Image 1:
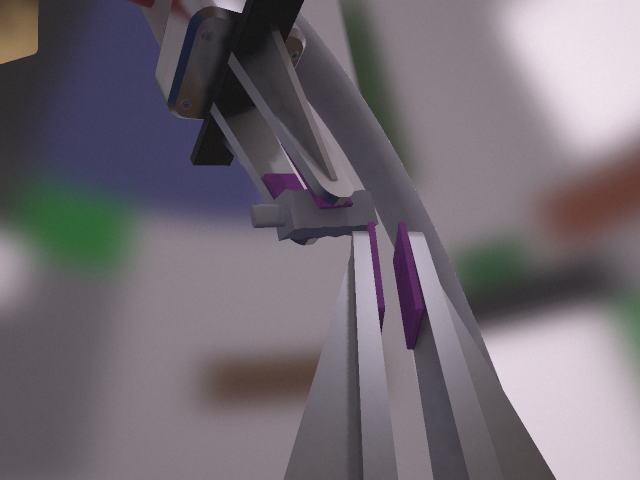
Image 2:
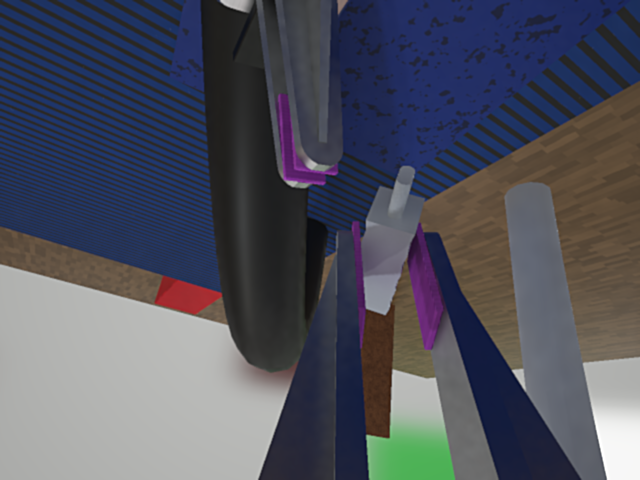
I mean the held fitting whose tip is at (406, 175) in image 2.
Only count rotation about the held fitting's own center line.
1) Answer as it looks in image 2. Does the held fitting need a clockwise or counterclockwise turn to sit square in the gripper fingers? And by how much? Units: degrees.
18 degrees counterclockwise
